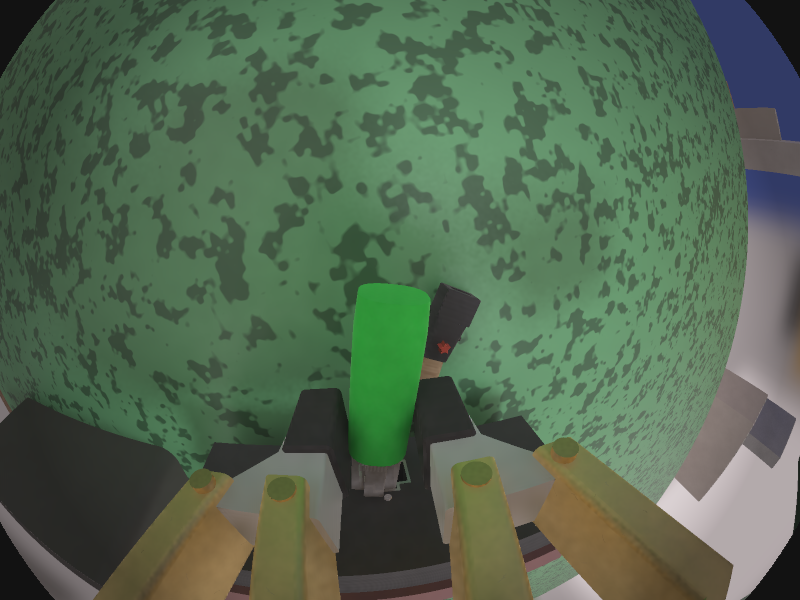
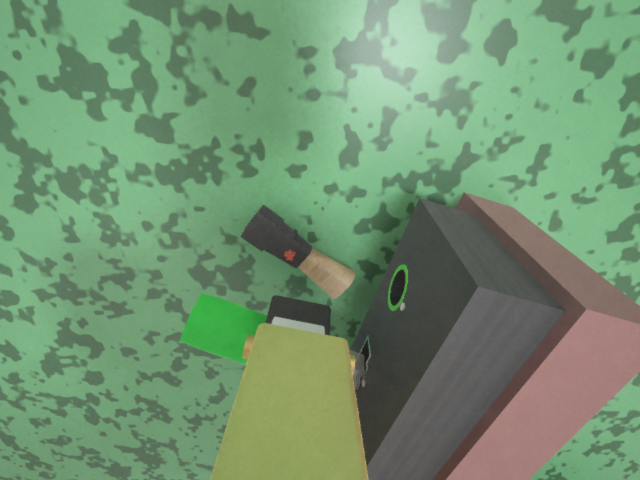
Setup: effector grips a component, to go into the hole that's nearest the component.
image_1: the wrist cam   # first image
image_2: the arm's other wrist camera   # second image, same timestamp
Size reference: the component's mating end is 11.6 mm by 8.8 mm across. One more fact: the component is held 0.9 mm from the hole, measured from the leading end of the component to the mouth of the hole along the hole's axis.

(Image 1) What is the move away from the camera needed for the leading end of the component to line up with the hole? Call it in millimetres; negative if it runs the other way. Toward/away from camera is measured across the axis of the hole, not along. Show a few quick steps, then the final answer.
Image 1: tip at [372, 481], hole at [383, 473]
Image 2: tip at [356, 374], hole at [361, 360]
Let g be the gap along the axis, d the offset away from image 1's camera, and s the offset to the right in image 1
s ≈ -3.2 mm
In image 1 it looks -2.1 mm out along the axis: 0.61 g + 0.79 d + 0.02 s = -2.1
In image 2 it looks 0.9 mm out along the axis: 0.96 g + 0.2 d - 0.21 s = 0.9
Solving: g = 0.9 mm, d = -3.3 mm
So: 3.3
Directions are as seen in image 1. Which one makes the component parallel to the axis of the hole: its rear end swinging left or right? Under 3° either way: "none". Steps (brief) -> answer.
Tip at [372, 481]
50 mm back along its center line: [392, 309]
If it were straight, that would be at [356, 309]
The difference has a component of 35.3 px right
At about 5.45 px/mm, that's 35.3 / 5.45 = 6.5 mm
Its rear end leans asin(6.5 / 50) = 7° that way, so its tip points left
So: left
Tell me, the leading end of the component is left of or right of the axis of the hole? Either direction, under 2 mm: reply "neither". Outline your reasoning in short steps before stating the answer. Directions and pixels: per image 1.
Tip at [372, 481], hole at [383, 473]
Gap along the axis ≈ 0.9 mm
Pushed straight in, it lands at [373, 483]
Its miss has a component of 11.5 px left
Scale that way ≈ 3.58 px/mm
Offset = 11.5 / 3.58 = 3.2 mm
So: left
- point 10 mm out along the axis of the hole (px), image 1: [382, 451]
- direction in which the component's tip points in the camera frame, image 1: [-0.12, 0.95, 0.28]
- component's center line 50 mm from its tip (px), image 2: [202, 320]
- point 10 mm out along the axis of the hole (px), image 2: [331, 353]
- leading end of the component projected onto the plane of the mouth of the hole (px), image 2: [359, 375]
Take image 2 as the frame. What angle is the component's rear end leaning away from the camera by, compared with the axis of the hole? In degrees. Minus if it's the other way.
-5
